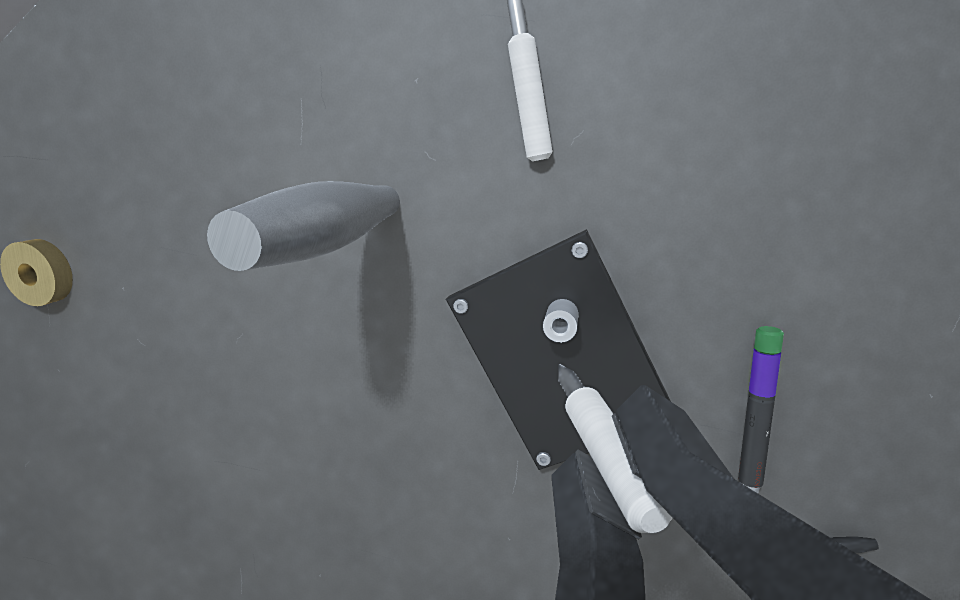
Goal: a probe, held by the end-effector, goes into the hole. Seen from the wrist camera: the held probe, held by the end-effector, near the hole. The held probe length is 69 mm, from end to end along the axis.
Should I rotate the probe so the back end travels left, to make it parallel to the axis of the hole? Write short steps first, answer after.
Tip at (559,365)
50 mm back along its center line: (619,462)
If it were straight, that would be at (544,449)
The difference has a component of 78.0 px right
At about 4.36 px/mm, that's 78.0 / 4.36 = 17.9 mm
Its back end leans asin(17.9 / 50) = 21° that way, so its tip points left
=> Yes
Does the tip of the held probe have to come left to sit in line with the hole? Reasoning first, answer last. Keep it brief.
Tip at (559,365), hole at (559,326)
Gap along the axis ≈ 40.4 mm
Pushed straight in, it lands at (566,324)
Its miss has a component of 6.3 px right
Scale that way ≈ 2.55 px/mm
Offset = 6.3 / 2.55 = 2.5 mm
=> Yes
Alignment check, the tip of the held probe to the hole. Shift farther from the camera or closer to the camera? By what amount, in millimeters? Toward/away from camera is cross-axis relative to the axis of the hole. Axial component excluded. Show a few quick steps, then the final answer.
Tip at (559,365), hole at (559,326)
Gap along the axis ≈ 40.4 mm
Pushed straight in, it lands at (566,324)
Its miss has a component of 2.9 px closer to the camera
Scale that way ≈ 2.37 px/mm
Offset = 2.9 / 2.37 = 1.2 mm
=> 1.2 mm farther
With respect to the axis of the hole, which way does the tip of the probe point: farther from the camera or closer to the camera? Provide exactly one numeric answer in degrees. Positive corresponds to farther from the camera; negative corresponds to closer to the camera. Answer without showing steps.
-1
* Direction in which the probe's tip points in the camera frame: [-0.14, -0.34, 0.93]
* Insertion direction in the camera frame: [0.22, -0.27, 0.94]
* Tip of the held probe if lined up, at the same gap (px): (551,366)
